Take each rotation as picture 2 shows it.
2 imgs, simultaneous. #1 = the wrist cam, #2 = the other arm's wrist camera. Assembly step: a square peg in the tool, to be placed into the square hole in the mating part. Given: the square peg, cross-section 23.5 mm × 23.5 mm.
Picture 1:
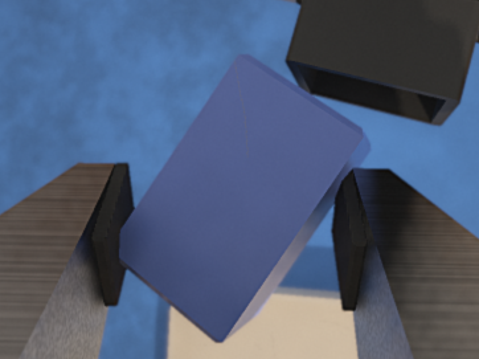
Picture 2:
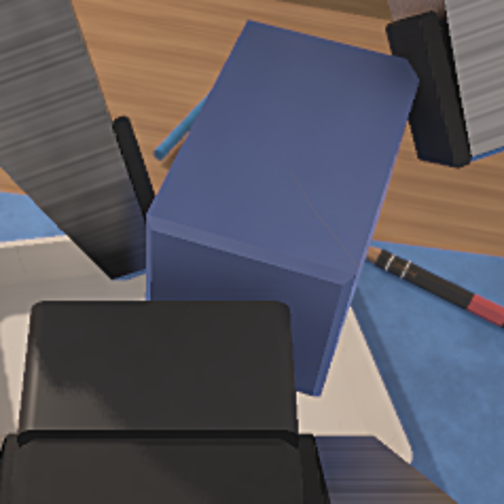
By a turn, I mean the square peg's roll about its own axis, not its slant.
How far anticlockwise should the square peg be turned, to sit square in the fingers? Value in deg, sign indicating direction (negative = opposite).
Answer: 17.0
